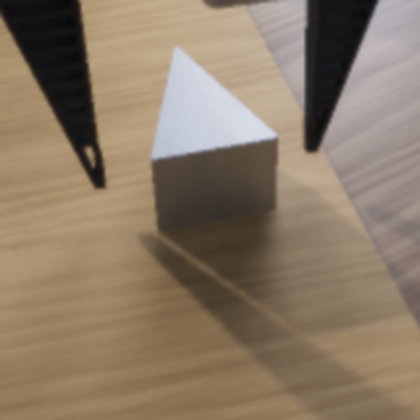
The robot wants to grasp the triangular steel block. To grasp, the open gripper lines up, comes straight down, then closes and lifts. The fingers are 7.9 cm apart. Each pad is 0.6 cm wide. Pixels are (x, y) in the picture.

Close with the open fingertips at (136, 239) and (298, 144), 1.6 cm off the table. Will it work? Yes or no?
No
